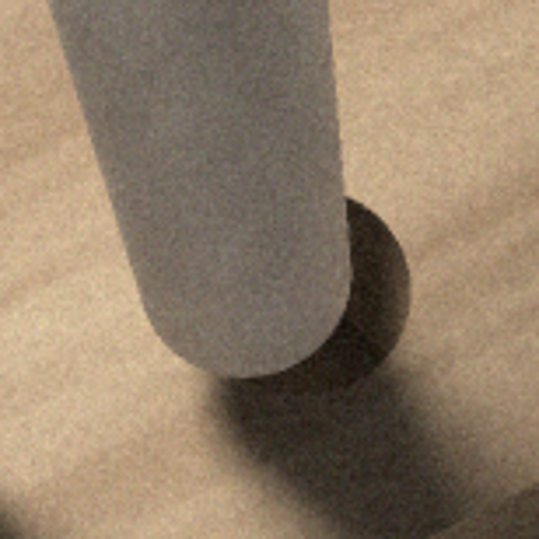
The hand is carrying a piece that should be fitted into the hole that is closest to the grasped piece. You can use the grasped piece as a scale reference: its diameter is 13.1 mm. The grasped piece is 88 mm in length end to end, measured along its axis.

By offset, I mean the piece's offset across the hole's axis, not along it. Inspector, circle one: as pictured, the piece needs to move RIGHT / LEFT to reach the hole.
Right
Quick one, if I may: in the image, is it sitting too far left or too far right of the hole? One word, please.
left
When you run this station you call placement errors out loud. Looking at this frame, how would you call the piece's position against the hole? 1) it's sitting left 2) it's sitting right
1
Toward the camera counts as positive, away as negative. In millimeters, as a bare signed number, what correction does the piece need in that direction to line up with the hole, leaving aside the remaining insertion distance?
-3
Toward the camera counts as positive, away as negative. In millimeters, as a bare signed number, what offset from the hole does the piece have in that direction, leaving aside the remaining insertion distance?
3
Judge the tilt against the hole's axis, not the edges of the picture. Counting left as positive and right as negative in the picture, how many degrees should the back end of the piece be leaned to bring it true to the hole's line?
-4°
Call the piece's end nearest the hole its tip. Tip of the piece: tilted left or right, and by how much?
Right by 4°
